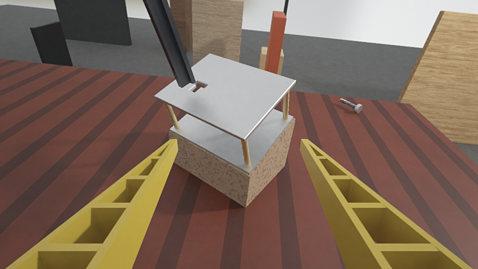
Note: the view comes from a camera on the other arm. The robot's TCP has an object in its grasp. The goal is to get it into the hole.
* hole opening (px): [197, 86]
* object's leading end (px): [186, 83]
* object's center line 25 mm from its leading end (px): [175, 55]
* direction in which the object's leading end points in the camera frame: [0.17, 0.68, 0.71]
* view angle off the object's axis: 59°
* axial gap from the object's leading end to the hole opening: 11 mm
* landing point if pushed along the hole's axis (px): [189, 93]
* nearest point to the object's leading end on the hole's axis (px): [194, 76]

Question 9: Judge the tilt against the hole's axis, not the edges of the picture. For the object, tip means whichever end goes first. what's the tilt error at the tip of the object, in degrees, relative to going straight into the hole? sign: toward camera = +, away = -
+3°

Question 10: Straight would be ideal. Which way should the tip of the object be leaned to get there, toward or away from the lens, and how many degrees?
Away from the lens, 3°

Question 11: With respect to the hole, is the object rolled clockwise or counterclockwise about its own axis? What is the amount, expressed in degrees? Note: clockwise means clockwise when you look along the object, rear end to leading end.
Can't tell exactly from this view: somewhere between 30° clockwise and 1° clockwise. A closer look or another angle would help.

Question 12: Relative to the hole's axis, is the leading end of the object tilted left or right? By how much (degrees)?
right, 3°

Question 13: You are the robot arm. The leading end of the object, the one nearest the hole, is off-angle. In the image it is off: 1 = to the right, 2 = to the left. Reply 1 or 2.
1

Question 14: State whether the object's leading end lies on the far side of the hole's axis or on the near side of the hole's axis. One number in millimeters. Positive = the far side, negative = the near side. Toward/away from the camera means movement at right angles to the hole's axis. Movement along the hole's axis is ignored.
-7

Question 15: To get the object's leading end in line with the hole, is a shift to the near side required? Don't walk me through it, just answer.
no
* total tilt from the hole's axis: 4°
